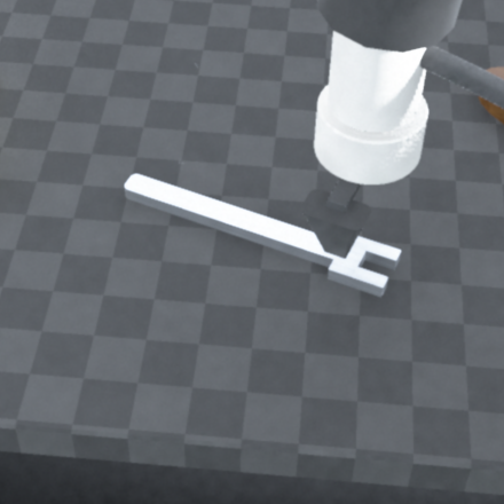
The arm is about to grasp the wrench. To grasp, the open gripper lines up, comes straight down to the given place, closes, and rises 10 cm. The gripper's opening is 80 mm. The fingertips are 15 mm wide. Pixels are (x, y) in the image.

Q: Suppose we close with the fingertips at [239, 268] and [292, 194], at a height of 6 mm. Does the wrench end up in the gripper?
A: Yes
